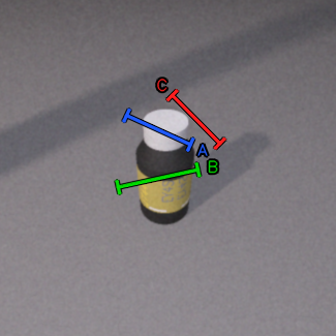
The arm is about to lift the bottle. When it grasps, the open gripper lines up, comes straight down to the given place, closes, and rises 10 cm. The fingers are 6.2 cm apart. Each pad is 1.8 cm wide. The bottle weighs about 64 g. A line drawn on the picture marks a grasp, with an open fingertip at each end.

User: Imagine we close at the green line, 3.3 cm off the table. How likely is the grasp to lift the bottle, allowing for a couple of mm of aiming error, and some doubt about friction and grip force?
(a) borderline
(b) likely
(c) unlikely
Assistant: b
